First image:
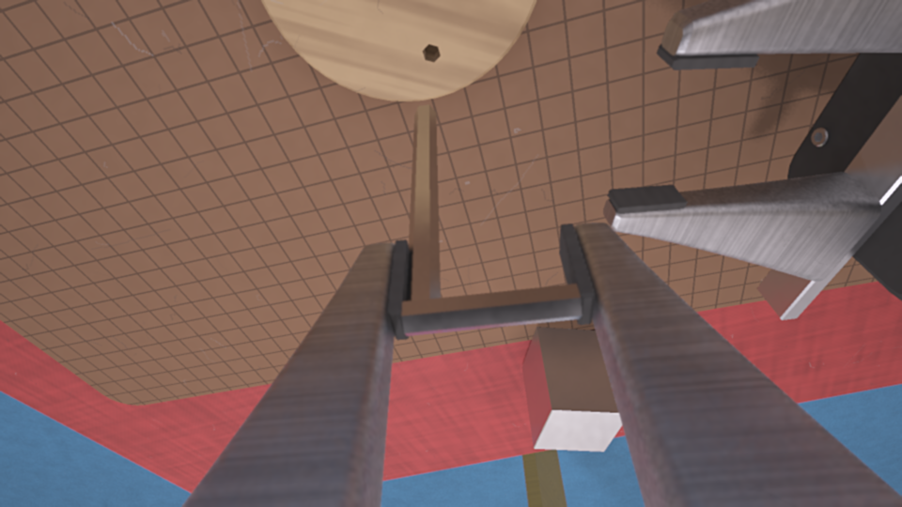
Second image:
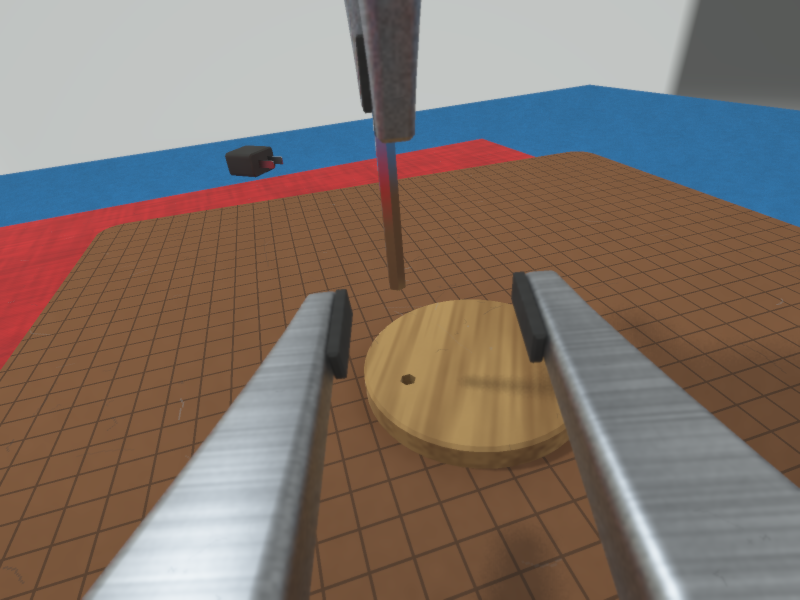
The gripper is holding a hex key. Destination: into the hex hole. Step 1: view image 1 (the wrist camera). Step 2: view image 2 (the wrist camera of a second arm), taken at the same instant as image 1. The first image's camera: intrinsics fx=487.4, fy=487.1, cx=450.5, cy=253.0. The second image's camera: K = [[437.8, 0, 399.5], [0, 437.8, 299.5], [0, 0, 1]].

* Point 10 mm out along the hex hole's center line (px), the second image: [406, 356]
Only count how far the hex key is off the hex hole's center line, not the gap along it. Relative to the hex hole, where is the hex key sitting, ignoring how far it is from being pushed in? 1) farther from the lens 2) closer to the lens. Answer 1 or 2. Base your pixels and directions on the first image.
1
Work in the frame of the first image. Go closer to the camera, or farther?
Closer.
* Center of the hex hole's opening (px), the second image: [408, 379]
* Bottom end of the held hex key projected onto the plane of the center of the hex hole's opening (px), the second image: [404, 377]
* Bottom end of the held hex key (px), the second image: [397, 286]
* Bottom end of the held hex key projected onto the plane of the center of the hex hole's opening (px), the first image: [428, 56]
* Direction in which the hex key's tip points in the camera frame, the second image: [0.07, 0.83, 0.56]
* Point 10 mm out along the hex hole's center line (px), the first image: [430, 66]
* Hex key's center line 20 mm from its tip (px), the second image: [391, 223]
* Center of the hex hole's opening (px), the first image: [431, 53]
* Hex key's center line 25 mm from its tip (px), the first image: [424, 171]
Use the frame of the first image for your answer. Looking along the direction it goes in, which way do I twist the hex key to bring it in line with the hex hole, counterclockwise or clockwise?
Twist it 22° clockwise.
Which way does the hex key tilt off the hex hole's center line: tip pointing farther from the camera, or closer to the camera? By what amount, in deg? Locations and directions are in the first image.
0 degrees
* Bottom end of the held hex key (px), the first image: [425, 113]
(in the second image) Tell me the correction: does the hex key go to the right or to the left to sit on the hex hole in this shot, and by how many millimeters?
To the right, 1 millimeter
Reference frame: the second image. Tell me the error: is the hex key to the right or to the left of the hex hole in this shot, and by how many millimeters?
To the left, 1 millimeter
